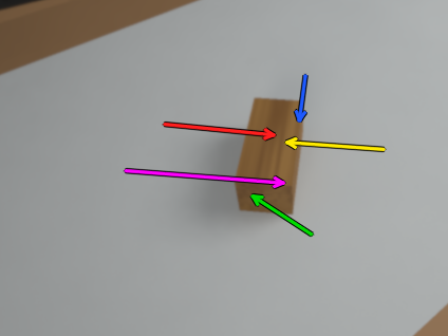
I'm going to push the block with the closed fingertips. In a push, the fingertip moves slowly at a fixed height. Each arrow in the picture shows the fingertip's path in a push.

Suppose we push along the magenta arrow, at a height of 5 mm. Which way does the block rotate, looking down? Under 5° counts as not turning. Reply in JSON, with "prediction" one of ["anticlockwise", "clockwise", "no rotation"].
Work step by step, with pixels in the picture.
The push goes from (126, 170) to (283, 182).
In the picture, it goes mostly right.
The center of mass is at (272, 153). Projected to the push's height, it's at (273, 160).
The push's line passes below the center of mass.
Pushing right, below the center of mass, turns it counterclockwise.
Answer: {"prediction": "anticlockwise"}
